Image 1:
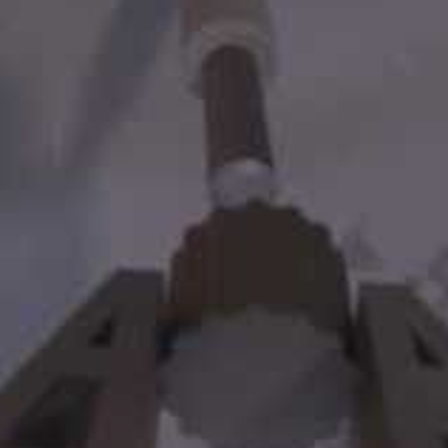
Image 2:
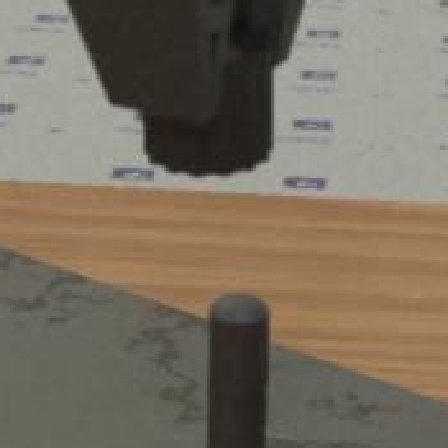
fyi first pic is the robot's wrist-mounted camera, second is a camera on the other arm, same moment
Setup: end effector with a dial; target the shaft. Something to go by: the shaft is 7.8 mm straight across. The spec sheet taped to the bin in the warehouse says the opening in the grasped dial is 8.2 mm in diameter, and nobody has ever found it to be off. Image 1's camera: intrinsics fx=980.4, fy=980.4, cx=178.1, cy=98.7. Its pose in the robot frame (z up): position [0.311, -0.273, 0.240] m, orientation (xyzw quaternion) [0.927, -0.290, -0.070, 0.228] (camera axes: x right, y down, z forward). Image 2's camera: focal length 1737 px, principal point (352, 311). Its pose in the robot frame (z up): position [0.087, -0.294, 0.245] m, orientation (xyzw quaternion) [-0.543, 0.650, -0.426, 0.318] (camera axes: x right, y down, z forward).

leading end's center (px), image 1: (257, 272)
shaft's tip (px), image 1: (243, 195)
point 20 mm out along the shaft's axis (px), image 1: (257, 313)
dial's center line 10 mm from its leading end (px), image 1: (258, 348)
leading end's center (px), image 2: (208, 150)
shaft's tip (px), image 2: (239, 302)
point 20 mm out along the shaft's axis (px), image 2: (243, 155)
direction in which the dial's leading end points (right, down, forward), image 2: [-0.02, 0.87, 0.49]
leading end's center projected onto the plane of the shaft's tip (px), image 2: (206, 295)
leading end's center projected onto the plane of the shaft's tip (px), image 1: (244, 159)
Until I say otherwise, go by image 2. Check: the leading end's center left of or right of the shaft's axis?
left
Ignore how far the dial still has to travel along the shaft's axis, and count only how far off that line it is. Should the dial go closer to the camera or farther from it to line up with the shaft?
Closer
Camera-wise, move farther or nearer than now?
Nearer
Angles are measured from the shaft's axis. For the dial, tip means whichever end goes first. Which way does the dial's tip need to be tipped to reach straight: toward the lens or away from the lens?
Toward the lens, by 4°.
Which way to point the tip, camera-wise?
Toward the camera.
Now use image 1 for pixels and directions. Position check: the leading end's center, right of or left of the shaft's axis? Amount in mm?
0 mm
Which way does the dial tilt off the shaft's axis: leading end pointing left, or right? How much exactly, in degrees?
right, 4°
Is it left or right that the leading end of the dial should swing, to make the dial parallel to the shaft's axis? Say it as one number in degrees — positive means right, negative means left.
-4
